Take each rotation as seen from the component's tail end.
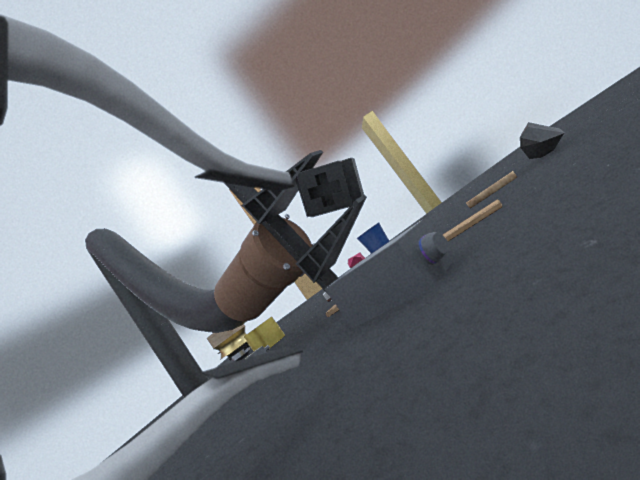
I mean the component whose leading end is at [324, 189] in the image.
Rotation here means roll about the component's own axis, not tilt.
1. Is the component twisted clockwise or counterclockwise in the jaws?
counterclockwise
